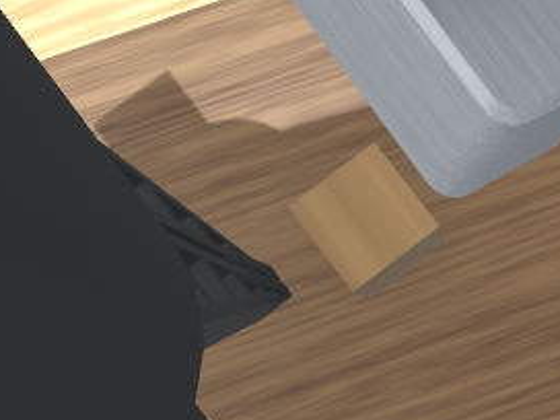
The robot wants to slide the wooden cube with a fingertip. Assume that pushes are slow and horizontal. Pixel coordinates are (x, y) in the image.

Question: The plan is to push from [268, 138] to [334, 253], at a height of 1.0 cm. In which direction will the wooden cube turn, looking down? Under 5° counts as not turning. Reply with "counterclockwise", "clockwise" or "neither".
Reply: counterclockwise
